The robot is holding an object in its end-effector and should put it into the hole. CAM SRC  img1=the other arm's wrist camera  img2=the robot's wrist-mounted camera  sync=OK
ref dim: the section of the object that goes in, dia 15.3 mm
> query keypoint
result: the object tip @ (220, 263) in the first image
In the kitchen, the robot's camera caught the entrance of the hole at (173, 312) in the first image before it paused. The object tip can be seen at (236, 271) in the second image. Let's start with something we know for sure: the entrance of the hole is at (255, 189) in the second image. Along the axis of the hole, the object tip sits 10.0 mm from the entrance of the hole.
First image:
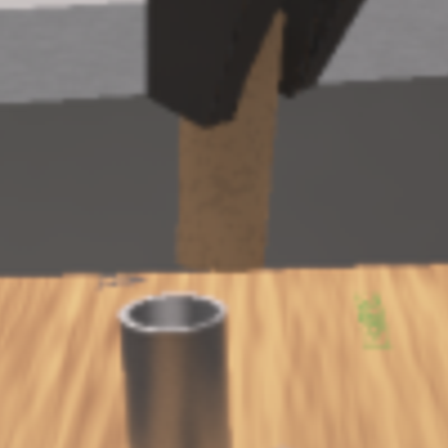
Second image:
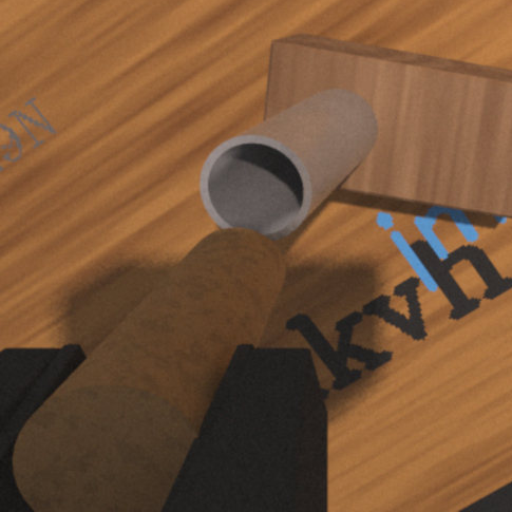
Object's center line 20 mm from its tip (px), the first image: (226, 143)
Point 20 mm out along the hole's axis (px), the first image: (167, 199)
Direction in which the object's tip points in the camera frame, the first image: [-0.05, 0.98, 0.18]
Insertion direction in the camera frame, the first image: [0.05, 0.95, 0.30]
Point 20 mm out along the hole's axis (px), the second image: (194, 235)
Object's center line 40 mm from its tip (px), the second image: (116, 452)
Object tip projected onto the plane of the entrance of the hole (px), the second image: (263, 245)
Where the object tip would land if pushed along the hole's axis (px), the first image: (222, 320)

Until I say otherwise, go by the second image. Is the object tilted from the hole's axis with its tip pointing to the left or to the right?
Left

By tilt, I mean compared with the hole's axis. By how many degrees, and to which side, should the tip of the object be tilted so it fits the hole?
9° to the right

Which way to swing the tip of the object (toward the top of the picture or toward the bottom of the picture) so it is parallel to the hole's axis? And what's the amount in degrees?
0°

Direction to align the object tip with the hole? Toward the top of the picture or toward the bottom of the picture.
Up

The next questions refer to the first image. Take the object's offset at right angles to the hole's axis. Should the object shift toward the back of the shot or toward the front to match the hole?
Toward the back
